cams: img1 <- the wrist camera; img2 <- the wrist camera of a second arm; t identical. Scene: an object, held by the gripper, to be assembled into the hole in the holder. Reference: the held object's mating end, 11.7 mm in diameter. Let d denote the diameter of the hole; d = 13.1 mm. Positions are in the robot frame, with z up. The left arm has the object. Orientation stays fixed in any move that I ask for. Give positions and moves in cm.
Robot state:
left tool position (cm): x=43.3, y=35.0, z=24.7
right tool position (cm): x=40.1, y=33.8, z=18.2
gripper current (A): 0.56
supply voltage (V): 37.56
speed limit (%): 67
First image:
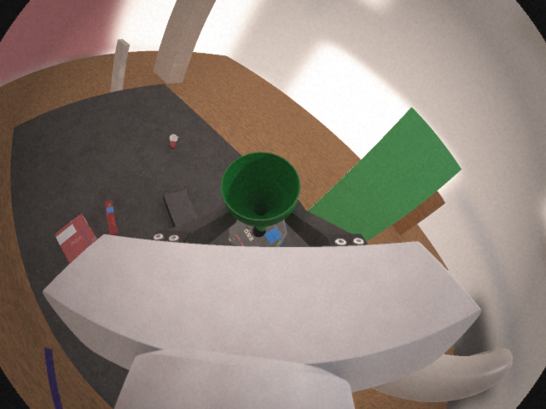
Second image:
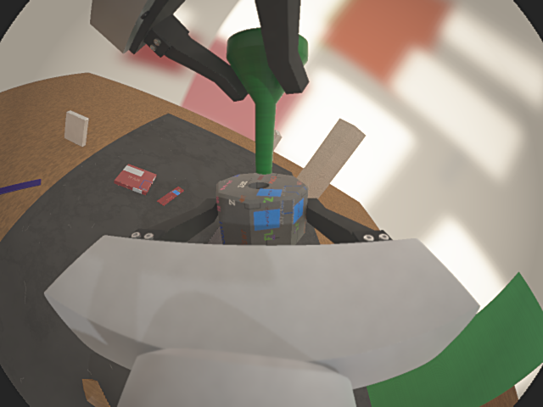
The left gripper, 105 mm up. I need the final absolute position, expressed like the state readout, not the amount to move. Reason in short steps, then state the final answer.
Now at x=43.3, y=35.0, z=24.7
Move by x=0.0, y=0.0, z=10.5
x: 43.3 + 0.0 = 43.3
y: 35.0 + 0.0 = 35.0
z: 24.7 + 10.5 = 35.2
Answer: x=43.3, y=35.0, z=35.2
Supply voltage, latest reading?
37.56 V
